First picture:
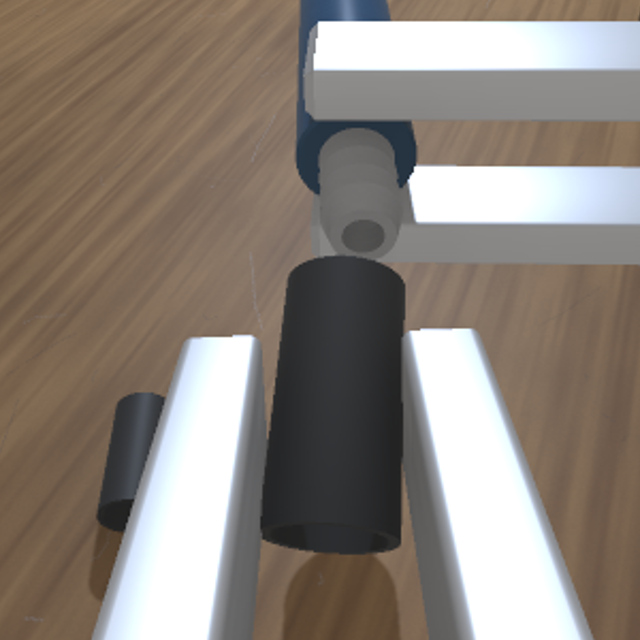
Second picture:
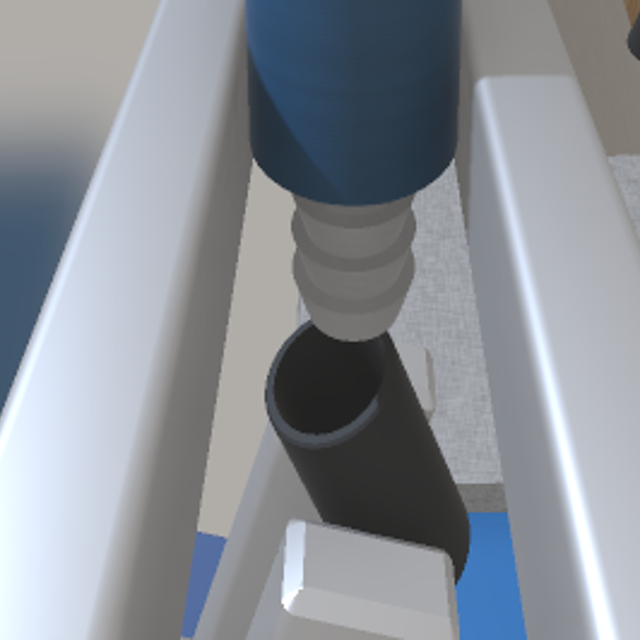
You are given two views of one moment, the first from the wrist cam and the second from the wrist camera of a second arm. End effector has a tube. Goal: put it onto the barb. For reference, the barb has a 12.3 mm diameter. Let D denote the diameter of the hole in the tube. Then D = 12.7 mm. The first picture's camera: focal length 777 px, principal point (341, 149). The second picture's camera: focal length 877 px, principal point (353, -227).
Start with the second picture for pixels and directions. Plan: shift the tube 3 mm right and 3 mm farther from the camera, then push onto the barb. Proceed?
Not yet. That move goes the wrong way. Tilt the tube's rear end 18° left and 6° closer to the camera, pivoting on its leading end. Shift the tube 3 mm right and 3 mm closer to the camera. Then guide it straight on.
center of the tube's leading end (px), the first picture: (346, 283)
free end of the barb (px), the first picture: (363, 236)
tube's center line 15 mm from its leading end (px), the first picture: (338, 400)
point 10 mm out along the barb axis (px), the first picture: (367, 286)
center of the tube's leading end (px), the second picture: (329, 371)
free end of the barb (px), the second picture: (353, 300)
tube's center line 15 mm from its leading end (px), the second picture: (371, 460)
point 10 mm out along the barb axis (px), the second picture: (353, 379)
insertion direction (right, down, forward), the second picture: [0.00, -0.97, -0.24]
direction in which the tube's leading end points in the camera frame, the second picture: [-0.31, -0.89, -0.32]
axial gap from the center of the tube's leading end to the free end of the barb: 12 mm
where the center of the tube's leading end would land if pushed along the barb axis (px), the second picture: (328, 277)
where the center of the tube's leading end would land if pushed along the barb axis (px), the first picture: (342, 222)
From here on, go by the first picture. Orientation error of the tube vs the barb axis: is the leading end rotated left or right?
right
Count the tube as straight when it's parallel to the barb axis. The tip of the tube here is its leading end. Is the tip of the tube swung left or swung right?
It's swung right.
